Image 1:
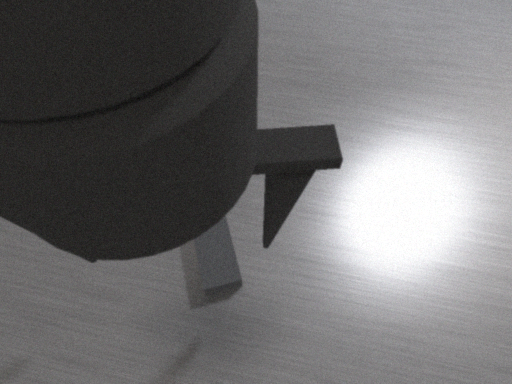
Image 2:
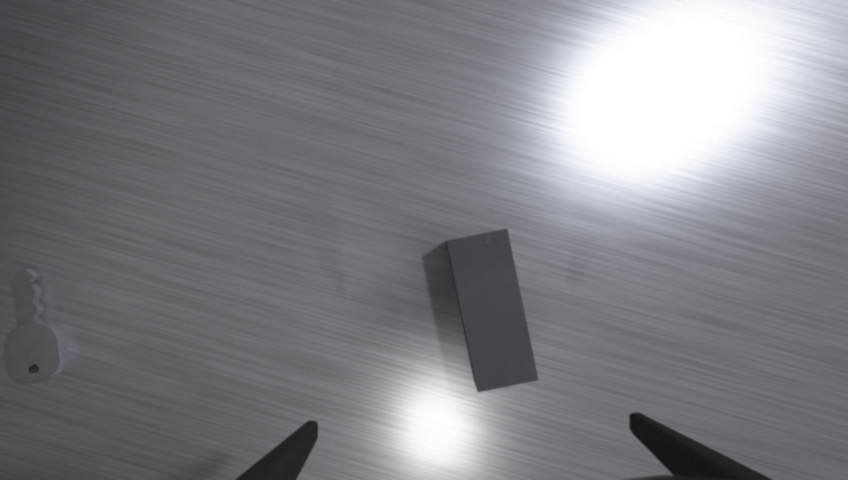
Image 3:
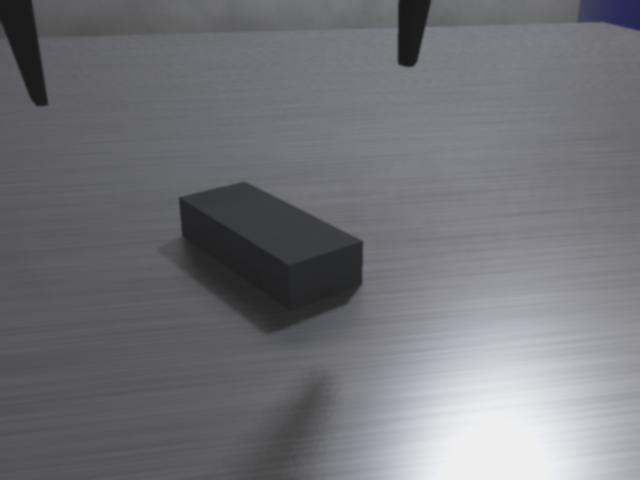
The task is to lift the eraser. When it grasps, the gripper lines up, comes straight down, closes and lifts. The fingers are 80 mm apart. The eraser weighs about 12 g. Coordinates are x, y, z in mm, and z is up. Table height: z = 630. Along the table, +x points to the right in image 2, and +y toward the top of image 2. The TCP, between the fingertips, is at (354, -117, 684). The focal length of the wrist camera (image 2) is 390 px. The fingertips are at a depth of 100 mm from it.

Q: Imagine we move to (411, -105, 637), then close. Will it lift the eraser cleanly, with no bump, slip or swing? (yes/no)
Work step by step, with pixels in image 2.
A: Open fingertips: (505, 339) and (718, 333)
Their height above the table: 7 mm
Way in: a finger hits the eraser at (507, 346).
Answer: no

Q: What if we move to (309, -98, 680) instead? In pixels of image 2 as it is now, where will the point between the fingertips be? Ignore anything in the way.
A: (304, 347)

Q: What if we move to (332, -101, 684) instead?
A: (390, 363)
